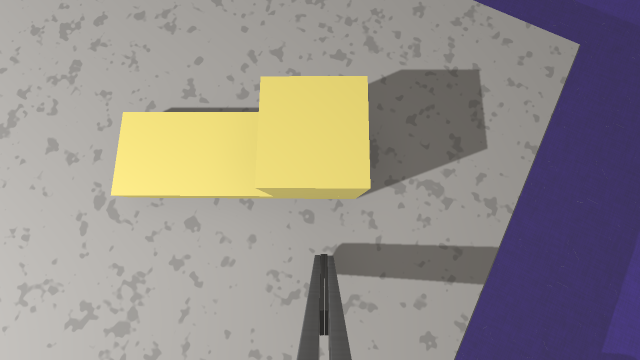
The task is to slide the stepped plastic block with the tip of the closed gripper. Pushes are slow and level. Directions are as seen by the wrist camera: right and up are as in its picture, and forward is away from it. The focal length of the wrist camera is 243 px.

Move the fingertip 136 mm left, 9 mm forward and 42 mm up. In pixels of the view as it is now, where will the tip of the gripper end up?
[100, 191]

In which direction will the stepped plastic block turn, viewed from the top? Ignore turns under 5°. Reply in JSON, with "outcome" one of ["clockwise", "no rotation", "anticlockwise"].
{"outcome": "no rotation"}

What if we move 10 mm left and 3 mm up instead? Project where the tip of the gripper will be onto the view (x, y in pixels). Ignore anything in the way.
[306, 259]

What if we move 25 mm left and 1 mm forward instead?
[280, 263]

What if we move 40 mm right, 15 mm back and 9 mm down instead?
[402, 293]
